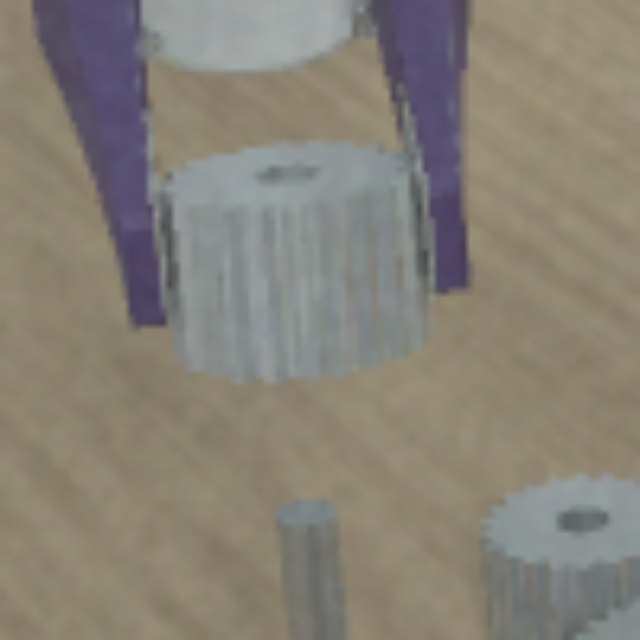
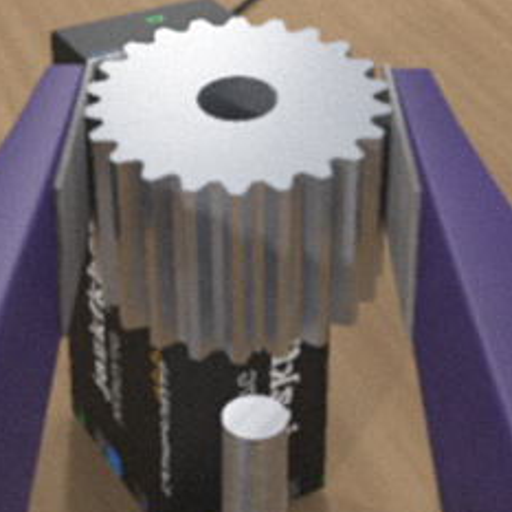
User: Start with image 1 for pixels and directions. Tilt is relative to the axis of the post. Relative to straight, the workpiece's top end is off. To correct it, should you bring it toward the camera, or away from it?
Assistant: toward

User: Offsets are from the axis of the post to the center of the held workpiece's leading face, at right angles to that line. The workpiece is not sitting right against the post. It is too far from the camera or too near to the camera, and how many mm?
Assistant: Too far from the camera, by 1.2 mm.

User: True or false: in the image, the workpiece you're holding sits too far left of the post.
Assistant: False
